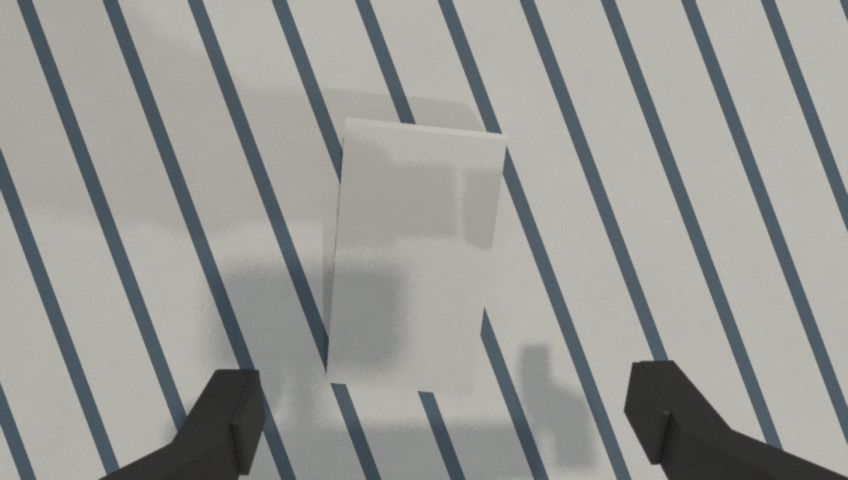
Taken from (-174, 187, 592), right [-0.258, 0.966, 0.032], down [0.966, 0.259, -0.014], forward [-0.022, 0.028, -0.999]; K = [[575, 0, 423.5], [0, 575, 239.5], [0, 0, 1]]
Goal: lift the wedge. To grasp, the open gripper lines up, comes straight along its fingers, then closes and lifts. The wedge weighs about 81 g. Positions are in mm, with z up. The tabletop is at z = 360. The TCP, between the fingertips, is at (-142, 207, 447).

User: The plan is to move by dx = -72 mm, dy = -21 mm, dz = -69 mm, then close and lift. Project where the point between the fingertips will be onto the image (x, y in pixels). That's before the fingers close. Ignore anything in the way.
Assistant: (430, 142)

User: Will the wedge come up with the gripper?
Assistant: Yes

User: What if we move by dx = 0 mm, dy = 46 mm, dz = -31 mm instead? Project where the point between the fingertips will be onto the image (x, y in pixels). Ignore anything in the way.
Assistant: (582, 402)

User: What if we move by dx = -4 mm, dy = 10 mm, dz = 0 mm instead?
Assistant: (488, 384)

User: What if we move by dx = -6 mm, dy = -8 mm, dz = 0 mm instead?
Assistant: (420, 360)

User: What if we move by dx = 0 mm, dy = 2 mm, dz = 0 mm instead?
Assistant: (454, 392)

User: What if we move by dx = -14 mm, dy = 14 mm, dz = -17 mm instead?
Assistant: (501, 338)

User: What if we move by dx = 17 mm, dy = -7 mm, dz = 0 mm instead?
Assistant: (403, 450)
